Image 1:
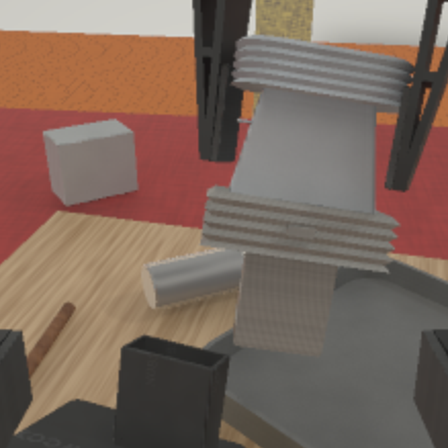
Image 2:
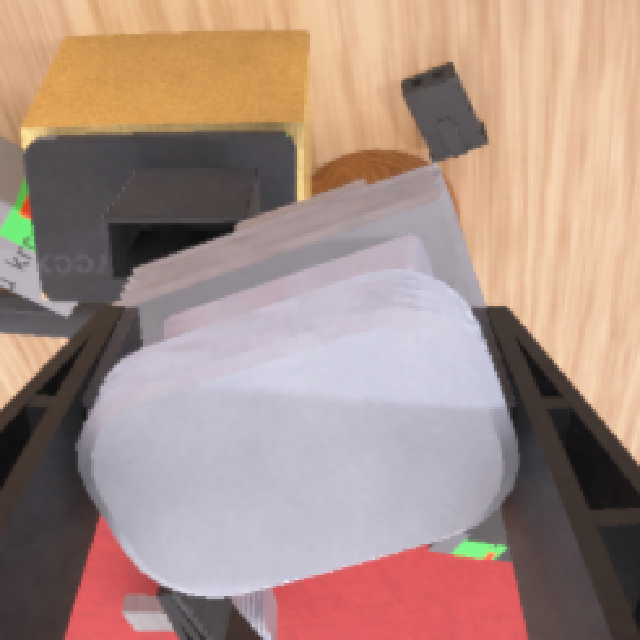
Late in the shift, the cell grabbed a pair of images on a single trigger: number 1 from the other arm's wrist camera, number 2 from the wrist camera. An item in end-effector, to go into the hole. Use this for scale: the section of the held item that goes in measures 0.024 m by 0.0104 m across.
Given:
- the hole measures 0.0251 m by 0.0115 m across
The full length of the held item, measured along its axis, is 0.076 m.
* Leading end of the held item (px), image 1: (275, 345)
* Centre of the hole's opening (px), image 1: (176, 350)
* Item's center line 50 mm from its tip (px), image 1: (306, 161)
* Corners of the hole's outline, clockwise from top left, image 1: (126, 346), (145, 335), (225, 355), (211, 367)
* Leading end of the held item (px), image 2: (310, 225)
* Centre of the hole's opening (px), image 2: (174, 250)
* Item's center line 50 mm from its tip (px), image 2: (302, 355)
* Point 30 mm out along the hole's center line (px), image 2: (144, 323)
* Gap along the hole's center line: 5.6 mm
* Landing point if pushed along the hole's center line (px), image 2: (311, 214)
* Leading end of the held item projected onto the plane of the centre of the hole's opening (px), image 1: (272, 364)

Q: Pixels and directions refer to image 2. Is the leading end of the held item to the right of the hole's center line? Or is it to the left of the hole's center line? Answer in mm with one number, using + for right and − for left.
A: 22.9

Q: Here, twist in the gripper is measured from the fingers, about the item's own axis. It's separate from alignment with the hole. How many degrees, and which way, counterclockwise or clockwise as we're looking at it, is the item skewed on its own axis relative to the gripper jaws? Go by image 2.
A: 20 degrees counterclockwise

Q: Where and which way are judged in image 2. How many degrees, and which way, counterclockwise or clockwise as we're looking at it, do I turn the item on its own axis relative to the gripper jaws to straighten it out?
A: 20 degrees clockwise

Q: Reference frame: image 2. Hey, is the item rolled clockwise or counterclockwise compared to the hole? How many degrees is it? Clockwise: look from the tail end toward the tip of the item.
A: Counterclockwise, 20°

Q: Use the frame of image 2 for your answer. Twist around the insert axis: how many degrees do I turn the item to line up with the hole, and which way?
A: 20°, clockwise

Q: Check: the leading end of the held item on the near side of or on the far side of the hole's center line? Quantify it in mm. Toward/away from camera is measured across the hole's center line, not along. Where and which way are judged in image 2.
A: Near side, 14.1 mm

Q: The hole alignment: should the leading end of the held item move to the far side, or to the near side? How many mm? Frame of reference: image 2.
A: Far side, 14.1 mm

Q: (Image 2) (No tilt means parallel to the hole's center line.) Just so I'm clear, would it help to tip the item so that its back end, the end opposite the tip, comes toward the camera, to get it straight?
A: No

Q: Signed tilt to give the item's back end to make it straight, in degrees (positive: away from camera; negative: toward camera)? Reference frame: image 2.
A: +2°

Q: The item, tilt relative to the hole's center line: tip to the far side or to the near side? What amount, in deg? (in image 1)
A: Near side, 1°
